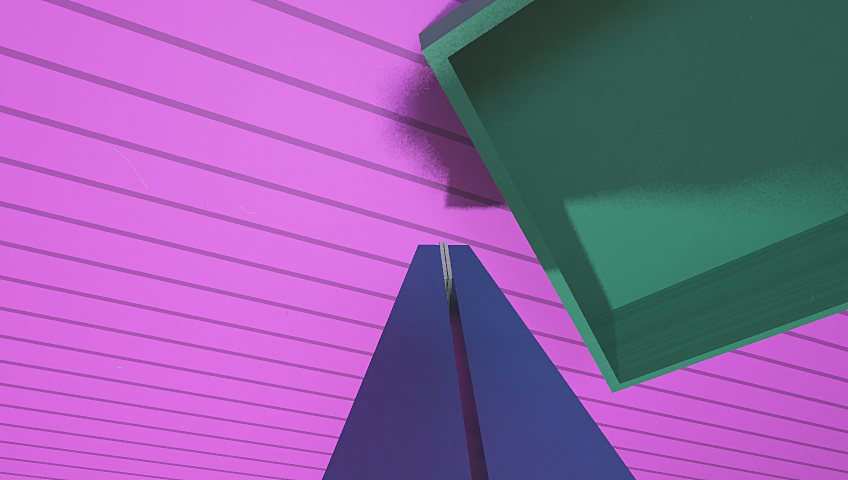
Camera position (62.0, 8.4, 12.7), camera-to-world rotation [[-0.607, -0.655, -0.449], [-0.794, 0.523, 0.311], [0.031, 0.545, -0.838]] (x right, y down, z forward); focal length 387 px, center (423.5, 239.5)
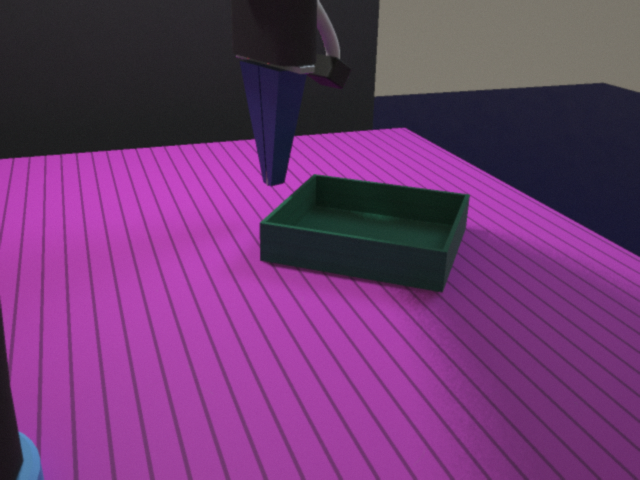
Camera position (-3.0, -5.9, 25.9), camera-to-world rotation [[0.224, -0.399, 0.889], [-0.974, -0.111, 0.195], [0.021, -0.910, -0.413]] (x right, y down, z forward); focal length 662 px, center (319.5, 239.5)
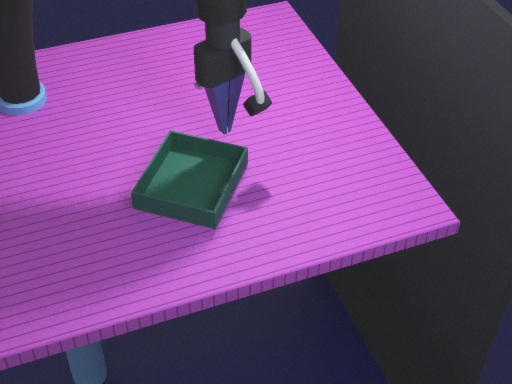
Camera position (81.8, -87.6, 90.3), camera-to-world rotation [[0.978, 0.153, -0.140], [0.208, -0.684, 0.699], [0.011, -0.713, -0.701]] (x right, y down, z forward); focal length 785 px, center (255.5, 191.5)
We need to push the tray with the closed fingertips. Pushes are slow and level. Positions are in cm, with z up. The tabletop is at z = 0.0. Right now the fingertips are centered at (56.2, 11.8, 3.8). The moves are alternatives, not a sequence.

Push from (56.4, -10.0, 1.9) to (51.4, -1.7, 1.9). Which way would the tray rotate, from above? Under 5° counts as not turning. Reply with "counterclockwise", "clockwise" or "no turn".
clockwise

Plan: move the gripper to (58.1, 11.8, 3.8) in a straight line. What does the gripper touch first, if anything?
Nothing

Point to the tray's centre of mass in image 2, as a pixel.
(369, 232)

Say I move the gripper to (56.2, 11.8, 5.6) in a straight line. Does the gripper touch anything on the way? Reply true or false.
false

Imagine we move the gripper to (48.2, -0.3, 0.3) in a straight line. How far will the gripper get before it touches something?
About 1.6 cm

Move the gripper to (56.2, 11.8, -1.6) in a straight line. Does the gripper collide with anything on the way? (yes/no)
yes

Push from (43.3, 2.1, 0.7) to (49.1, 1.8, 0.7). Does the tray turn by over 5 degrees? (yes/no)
no

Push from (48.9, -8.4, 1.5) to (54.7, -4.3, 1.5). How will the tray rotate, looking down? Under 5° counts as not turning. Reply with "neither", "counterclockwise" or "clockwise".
counterclockwise

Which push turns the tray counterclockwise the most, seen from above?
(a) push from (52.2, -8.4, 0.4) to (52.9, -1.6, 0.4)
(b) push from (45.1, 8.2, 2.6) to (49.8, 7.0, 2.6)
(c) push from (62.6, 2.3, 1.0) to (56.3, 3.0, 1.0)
(c)

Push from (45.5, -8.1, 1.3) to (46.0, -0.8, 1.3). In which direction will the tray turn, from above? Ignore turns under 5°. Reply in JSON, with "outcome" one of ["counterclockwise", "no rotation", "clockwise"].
{"outcome": "clockwise"}

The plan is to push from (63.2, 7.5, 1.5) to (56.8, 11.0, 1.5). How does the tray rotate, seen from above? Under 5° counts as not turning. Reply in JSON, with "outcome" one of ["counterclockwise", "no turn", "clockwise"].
{"outcome": "counterclockwise"}

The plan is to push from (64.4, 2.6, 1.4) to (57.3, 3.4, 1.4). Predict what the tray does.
It slides, and turns counterclockwise by about 10° (seen from above).

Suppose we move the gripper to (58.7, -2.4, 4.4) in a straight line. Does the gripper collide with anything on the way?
No.

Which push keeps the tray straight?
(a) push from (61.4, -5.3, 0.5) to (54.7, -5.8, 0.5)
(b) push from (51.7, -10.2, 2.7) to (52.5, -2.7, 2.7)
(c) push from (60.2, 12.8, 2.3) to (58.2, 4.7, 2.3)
(b)

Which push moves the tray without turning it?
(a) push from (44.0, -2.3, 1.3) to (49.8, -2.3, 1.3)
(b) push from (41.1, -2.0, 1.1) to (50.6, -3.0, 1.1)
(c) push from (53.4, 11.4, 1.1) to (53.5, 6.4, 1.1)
(c)
